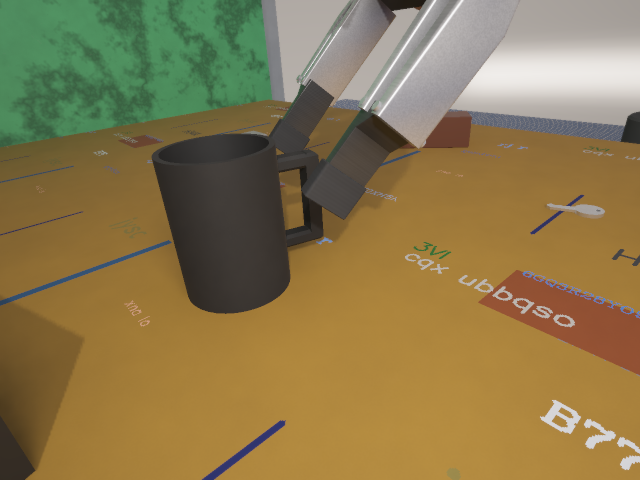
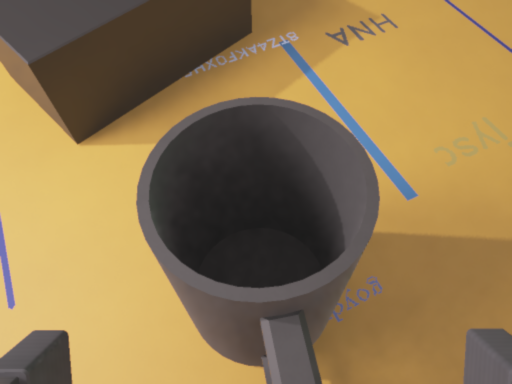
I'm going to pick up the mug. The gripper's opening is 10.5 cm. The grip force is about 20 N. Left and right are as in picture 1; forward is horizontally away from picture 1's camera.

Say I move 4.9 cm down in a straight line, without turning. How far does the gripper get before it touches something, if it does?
All the way
